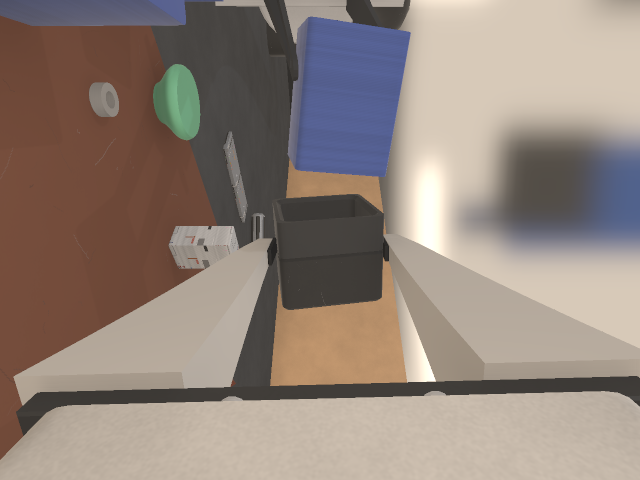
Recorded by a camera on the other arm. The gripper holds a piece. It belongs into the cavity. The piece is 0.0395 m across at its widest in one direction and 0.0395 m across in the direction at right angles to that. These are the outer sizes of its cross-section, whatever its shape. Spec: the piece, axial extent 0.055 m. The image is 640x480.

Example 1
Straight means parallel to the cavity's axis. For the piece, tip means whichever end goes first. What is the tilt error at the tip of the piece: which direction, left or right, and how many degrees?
Left, 8°
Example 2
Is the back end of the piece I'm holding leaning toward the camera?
Yes.
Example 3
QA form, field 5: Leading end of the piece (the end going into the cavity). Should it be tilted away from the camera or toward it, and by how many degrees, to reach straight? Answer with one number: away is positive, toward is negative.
-3°
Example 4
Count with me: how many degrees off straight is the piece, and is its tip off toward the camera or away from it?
3 degrees, away from the camera.
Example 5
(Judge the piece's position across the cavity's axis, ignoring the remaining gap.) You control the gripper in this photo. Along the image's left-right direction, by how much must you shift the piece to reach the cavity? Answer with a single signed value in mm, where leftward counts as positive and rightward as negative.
+5.2 mm
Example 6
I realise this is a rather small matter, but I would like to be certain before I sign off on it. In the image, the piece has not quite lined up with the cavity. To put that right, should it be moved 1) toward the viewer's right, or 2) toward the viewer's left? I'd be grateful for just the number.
2
